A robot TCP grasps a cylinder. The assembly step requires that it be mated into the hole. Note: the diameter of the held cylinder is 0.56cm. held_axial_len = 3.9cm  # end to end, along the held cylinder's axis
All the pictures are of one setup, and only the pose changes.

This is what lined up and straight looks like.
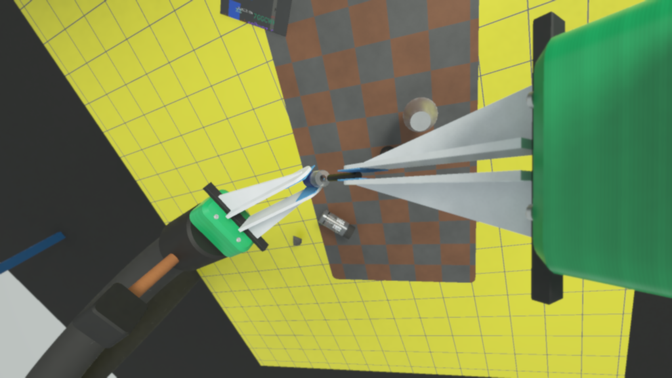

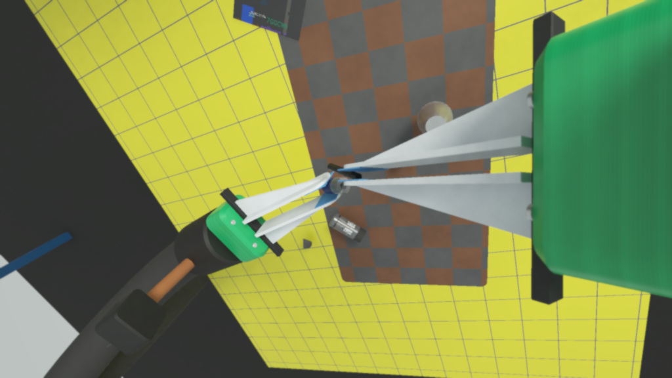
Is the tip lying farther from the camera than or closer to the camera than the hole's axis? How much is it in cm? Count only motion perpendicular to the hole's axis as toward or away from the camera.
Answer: Closer, 1.23 cm
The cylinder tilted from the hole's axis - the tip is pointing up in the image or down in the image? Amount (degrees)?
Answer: Up, 15.1 deg
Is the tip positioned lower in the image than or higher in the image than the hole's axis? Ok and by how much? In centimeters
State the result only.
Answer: Higher, 1.61 cm
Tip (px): [330, 166]
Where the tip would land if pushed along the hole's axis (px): [328, 166]
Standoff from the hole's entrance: 0.26 cm

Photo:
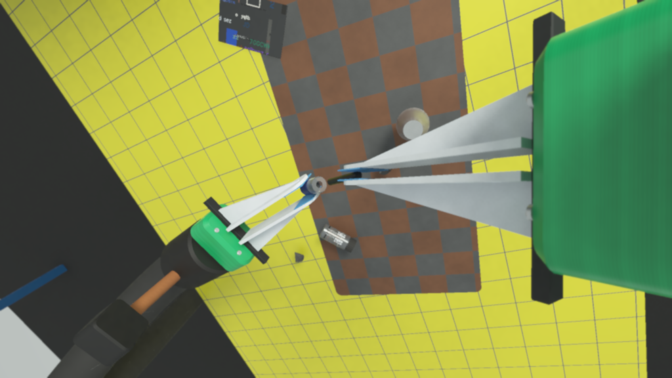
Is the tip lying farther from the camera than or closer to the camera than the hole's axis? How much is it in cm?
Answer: Farther, 0.02 cm
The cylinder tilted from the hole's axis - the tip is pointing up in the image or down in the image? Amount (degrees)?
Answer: Down, 0.3 deg
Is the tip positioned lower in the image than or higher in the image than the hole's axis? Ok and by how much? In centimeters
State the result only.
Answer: Higher, 0.01 cm
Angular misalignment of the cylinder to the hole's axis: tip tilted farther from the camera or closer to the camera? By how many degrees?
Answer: Farther, 0.2 deg
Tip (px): [330, 181]
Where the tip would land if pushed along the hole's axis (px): [319, 184]
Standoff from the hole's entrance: 1.79 cm
